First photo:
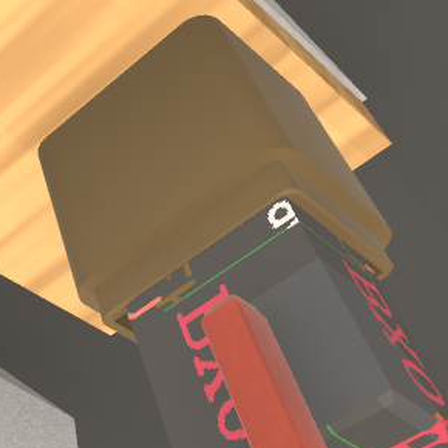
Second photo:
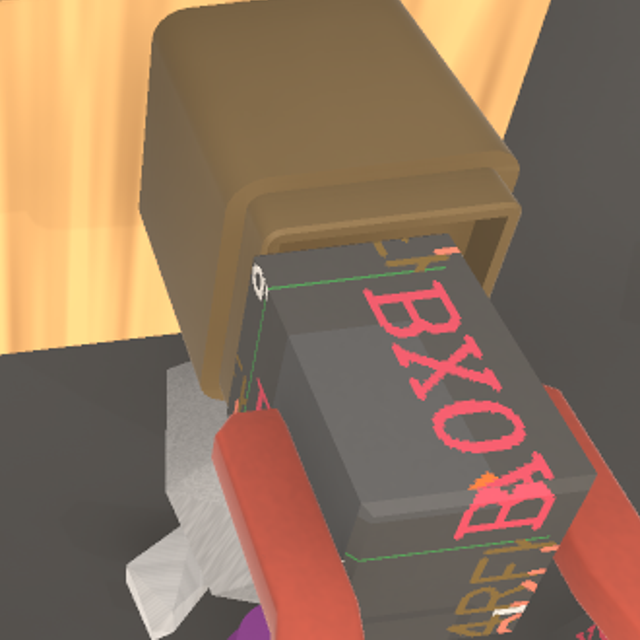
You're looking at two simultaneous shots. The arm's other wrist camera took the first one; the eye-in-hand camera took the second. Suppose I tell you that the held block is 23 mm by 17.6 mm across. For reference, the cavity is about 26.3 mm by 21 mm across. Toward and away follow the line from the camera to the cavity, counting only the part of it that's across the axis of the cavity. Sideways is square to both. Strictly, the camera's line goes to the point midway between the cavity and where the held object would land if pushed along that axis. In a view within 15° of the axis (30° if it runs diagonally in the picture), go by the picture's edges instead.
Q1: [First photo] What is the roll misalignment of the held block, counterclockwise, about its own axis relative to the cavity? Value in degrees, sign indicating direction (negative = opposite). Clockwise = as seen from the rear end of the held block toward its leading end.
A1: 0
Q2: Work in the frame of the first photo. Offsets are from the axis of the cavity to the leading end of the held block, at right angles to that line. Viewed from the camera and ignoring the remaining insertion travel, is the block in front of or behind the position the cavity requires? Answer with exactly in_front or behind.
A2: in_front
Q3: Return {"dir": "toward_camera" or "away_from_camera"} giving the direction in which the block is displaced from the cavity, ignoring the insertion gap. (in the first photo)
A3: {"dir": "toward_camera"}
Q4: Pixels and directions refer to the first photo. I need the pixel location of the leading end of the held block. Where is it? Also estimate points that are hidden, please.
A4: (242, 278)
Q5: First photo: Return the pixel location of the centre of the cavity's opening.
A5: (247, 296)
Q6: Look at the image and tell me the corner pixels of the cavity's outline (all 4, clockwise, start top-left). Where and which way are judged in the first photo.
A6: (113, 321), (290, 199), (383, 272), (212, 377)
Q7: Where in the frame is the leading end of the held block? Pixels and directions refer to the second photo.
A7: (327, 323)
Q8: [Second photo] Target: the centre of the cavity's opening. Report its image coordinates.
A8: (367, 325)
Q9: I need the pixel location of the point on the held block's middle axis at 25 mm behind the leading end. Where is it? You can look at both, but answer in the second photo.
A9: (440, 562)
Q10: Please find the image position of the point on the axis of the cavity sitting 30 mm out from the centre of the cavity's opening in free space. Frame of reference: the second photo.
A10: (515, 617)
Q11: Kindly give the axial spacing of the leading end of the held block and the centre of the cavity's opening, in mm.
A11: 0.8 mm
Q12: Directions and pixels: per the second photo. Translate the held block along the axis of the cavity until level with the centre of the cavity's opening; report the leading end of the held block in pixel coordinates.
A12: (324, 316)
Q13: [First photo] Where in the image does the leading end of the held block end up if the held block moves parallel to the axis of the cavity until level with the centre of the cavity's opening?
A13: (240, 273)
